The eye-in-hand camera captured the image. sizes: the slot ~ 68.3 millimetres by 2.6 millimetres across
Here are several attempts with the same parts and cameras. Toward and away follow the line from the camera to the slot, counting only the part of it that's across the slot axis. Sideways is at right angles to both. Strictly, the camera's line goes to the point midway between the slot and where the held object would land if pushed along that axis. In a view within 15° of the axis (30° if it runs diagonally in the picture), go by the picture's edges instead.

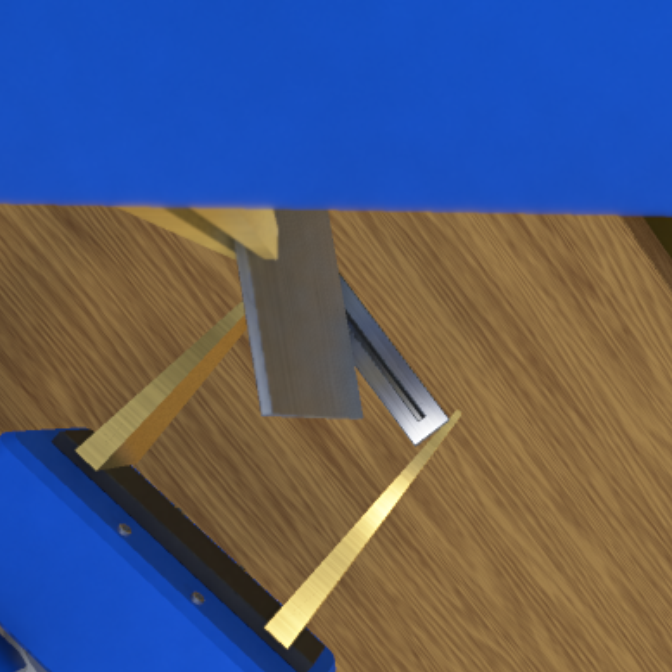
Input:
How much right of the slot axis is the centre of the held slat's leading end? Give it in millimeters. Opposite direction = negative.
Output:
-4.8
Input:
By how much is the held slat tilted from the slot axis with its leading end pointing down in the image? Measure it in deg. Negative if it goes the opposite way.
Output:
-2.3
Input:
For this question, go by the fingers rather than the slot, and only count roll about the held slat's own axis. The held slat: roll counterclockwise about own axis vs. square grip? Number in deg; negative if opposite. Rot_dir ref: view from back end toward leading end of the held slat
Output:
10.8
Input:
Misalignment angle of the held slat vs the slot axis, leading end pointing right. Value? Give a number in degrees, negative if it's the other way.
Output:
5.3

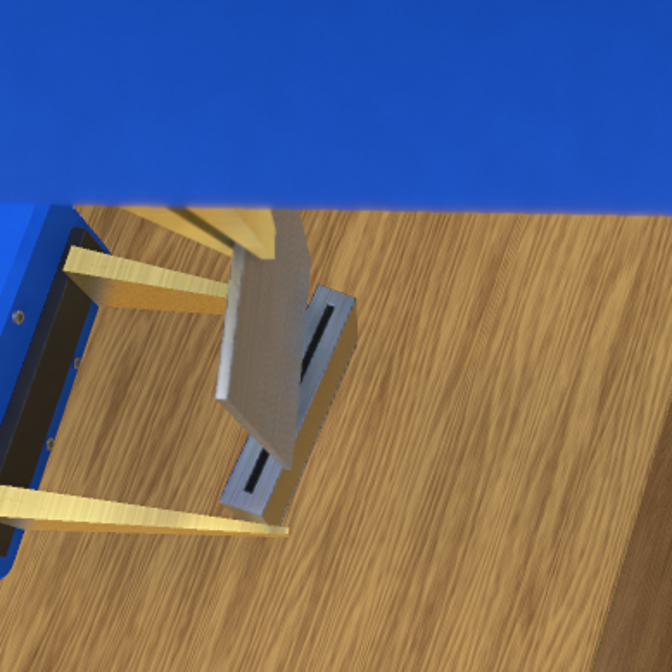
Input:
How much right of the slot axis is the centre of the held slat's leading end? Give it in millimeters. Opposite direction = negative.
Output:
4.8
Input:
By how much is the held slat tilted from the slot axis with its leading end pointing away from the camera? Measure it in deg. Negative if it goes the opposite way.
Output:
3.7
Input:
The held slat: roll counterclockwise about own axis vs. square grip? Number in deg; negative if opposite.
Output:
-2.0
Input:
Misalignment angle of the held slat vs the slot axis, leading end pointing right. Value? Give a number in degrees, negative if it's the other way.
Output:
2.4

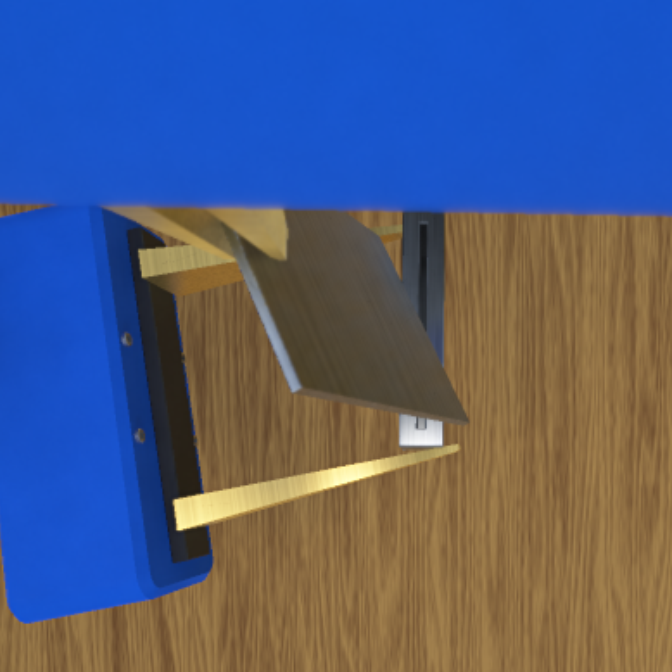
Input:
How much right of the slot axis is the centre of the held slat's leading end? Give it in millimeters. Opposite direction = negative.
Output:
-0.6
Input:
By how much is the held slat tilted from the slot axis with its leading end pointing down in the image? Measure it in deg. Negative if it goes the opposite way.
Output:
0.2
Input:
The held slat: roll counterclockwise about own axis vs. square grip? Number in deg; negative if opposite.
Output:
27.0
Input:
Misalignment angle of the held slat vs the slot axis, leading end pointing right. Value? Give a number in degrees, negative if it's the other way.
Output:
20.9

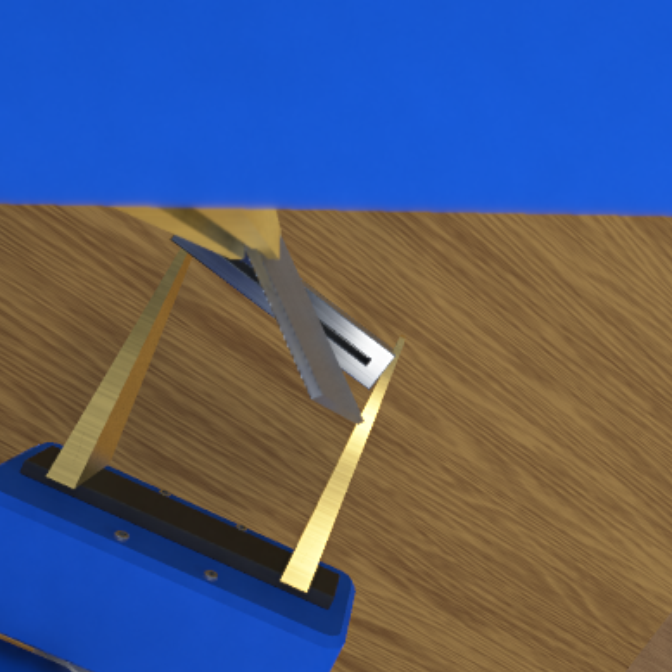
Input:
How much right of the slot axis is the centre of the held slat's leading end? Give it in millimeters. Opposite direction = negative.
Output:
11.3
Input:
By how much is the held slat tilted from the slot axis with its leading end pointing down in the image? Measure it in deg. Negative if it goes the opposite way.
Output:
11.8
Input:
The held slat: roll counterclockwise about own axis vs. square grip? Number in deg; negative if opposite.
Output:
25.2
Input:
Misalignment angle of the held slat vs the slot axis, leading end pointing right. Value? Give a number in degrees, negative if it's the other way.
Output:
3.6

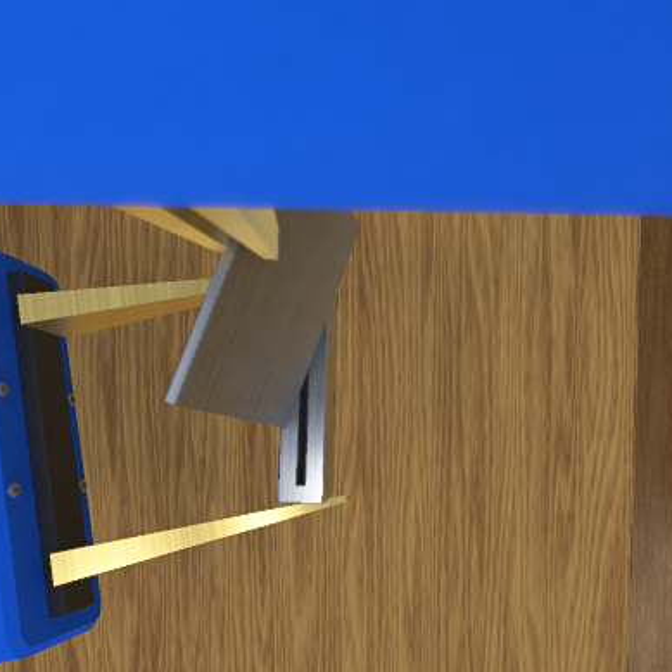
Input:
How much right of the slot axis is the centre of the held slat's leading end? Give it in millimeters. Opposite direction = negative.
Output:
5.6
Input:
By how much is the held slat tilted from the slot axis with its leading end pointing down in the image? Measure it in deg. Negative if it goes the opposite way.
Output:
-0.1
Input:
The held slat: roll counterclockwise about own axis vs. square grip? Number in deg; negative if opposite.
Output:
-18.5
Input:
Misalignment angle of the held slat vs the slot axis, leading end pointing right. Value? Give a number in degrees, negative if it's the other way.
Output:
4.1

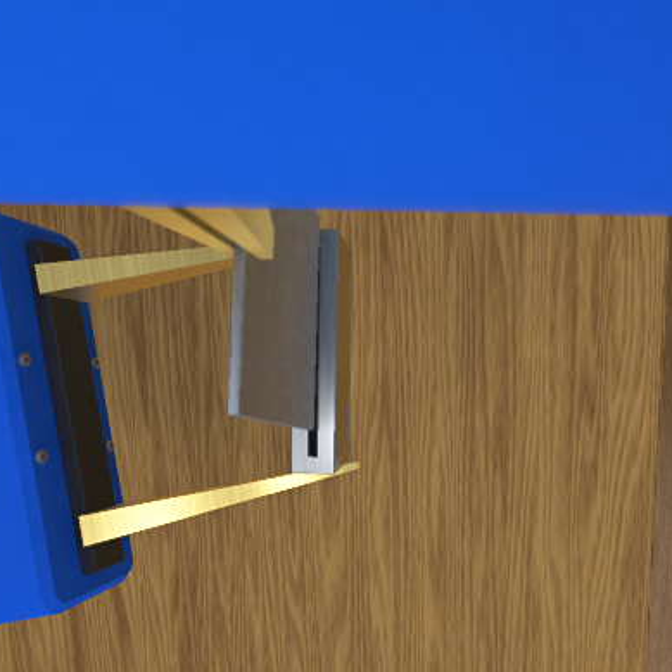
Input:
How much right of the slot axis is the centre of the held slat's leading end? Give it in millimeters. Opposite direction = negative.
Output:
0.7
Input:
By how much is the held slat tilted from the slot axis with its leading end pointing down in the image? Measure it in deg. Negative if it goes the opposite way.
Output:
5.2
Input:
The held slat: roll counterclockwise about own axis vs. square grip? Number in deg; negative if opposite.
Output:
0.0
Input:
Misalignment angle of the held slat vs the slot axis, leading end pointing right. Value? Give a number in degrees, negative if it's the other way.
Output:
-0.7

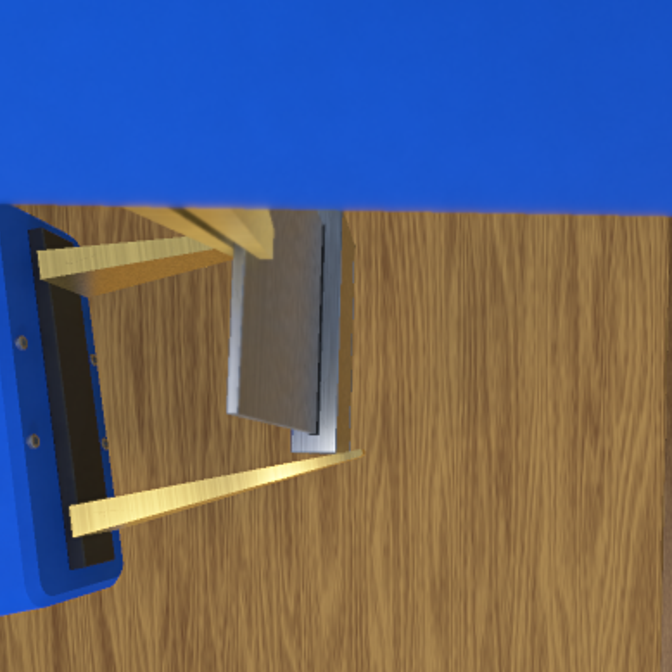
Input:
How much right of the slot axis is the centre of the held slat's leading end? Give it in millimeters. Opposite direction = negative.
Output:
0.0
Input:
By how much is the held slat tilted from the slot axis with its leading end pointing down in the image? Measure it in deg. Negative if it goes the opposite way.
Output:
0.0
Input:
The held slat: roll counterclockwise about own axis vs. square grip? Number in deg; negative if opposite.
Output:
0.0
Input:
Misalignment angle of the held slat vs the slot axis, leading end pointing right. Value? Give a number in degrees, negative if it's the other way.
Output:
0.0

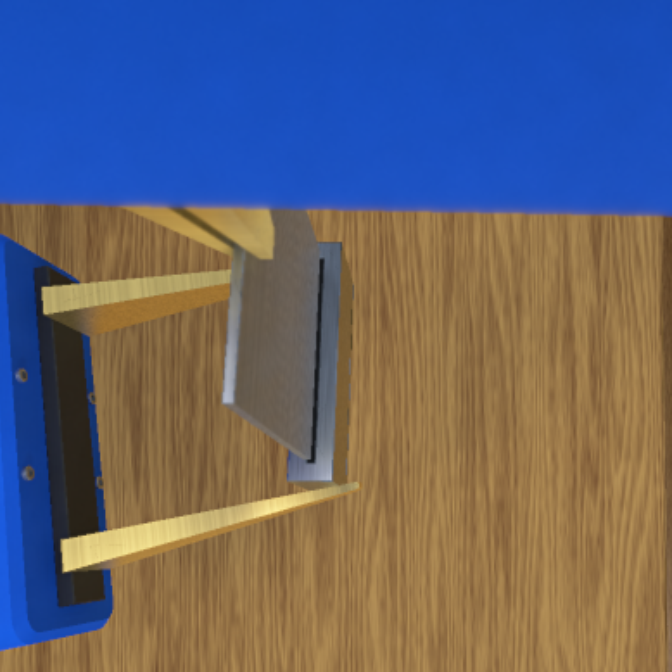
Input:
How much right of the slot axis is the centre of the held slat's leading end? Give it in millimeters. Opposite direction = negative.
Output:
0.0
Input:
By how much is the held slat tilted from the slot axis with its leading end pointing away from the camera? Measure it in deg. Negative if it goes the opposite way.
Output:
0.3
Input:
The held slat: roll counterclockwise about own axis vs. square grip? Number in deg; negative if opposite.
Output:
0.0
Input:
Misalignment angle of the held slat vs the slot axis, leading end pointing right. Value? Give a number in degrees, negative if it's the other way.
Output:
-0.5
